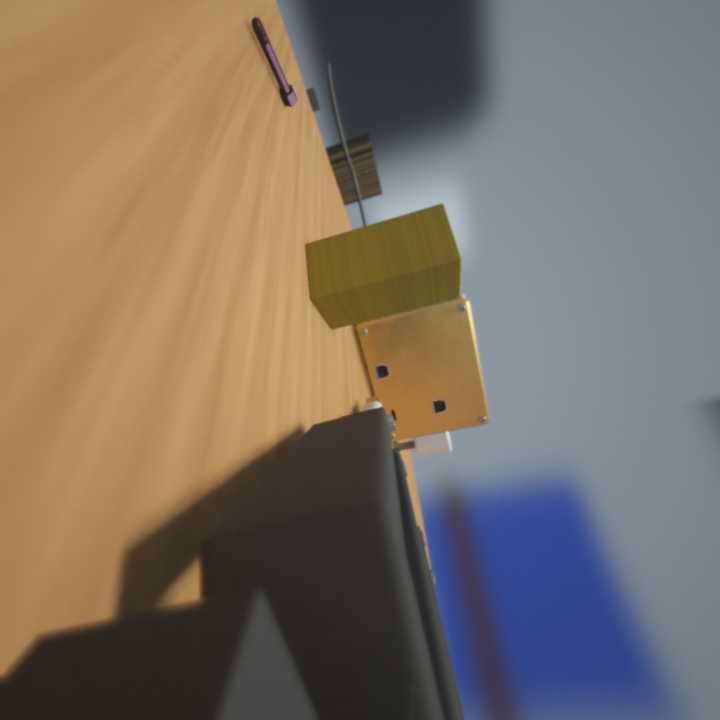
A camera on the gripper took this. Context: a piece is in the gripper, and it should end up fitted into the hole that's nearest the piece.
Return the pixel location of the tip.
[375, 403]
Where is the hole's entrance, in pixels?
[382, 371]
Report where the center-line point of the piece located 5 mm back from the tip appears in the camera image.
[374, 407]
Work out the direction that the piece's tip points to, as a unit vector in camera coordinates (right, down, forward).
[0.11, -0.28, 0.95]
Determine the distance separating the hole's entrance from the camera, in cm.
22.6 cm
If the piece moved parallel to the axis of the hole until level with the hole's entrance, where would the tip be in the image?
[379, 376]
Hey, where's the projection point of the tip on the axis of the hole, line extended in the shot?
[378, 397]
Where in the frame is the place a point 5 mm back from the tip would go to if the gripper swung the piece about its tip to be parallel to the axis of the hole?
[374, 407]
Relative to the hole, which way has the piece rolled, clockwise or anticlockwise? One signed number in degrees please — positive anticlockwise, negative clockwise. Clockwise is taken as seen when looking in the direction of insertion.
0
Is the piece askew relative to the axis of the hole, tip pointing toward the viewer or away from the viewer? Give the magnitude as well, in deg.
0°
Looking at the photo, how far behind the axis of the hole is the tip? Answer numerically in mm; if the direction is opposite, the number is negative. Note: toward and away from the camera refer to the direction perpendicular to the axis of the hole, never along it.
4
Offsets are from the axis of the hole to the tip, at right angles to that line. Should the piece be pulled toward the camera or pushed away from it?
pulled
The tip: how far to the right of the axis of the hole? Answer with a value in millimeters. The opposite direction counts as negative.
-2
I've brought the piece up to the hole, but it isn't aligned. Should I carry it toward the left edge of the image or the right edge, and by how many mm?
The right edge, 2 mm
